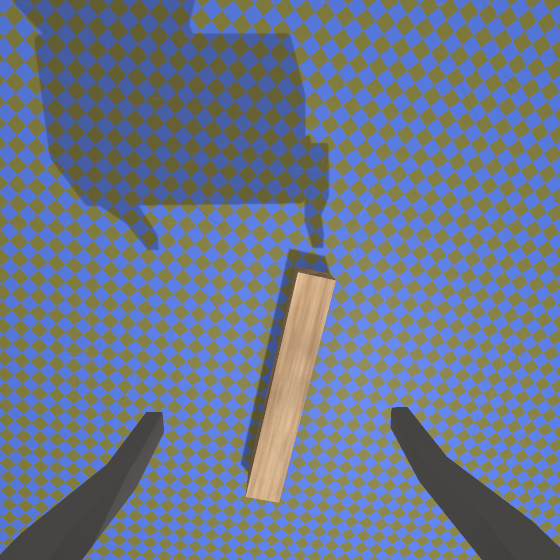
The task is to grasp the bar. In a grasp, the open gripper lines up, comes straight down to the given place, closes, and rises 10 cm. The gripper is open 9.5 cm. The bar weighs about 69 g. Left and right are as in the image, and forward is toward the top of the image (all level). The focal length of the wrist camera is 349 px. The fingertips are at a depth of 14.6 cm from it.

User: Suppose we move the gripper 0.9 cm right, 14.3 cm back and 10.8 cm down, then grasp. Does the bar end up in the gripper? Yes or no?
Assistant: No

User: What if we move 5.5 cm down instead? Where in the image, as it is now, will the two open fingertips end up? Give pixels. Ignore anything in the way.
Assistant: [193, 364] and [359, 361]

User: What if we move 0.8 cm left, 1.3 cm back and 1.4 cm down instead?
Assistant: [157, 429] and [362, 425]
